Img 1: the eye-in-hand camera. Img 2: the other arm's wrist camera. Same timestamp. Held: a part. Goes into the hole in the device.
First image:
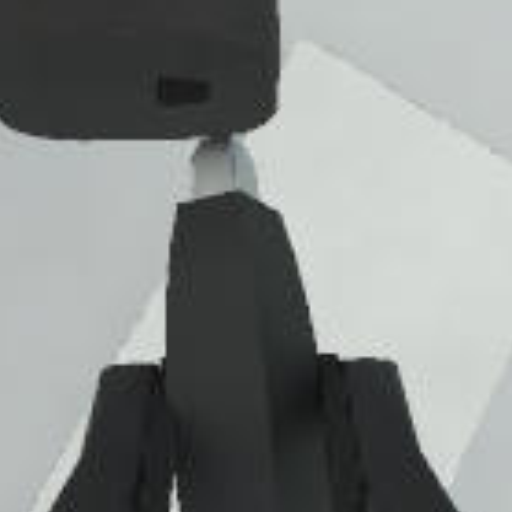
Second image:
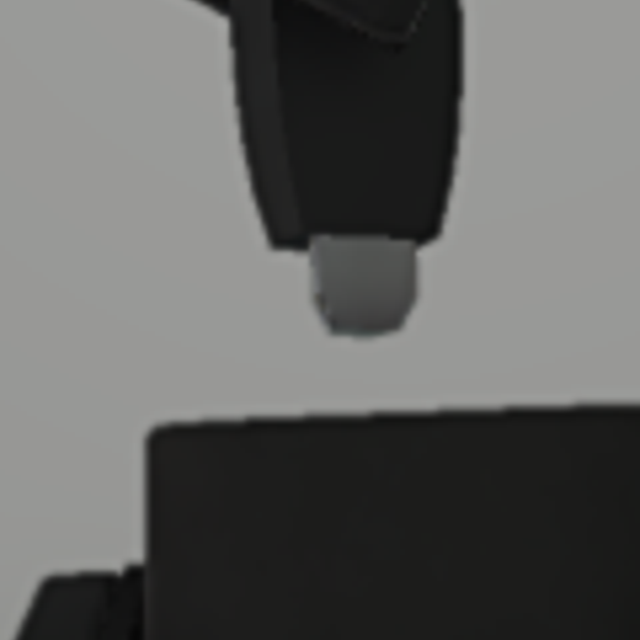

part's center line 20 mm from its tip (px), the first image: x=246, y=370
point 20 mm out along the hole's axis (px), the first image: x=180, y=307

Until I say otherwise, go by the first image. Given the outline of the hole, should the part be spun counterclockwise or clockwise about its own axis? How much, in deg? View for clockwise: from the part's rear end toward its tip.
22° clockwise
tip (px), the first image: x=223, y=143
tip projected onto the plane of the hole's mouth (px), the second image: x=362, y=424
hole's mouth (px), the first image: x=183, y=91

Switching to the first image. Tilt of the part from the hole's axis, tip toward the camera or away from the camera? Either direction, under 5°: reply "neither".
neither

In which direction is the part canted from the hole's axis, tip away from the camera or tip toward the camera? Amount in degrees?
1° away
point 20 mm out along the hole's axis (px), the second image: x=387, y=115

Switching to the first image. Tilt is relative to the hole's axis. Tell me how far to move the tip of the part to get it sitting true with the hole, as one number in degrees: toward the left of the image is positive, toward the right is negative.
-6°
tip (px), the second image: x=359, y=333
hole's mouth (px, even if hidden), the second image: x=398, y=421
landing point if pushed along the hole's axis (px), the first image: x=223, y=83

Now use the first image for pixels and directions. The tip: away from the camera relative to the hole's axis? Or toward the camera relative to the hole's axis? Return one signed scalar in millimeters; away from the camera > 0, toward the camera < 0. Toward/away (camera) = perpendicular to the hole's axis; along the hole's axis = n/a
-2.4
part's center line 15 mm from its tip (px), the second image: x=350, y=117

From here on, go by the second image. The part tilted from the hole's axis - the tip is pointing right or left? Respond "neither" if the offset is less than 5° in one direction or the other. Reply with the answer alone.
neither

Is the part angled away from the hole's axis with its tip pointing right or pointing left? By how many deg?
1° right
